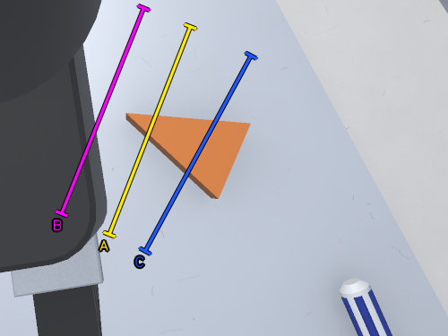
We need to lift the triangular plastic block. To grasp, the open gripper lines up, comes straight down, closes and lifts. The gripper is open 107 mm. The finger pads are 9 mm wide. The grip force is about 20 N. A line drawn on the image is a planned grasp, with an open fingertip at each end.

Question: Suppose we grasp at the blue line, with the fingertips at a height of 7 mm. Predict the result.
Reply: It's held firmly, and lifts cleanly.
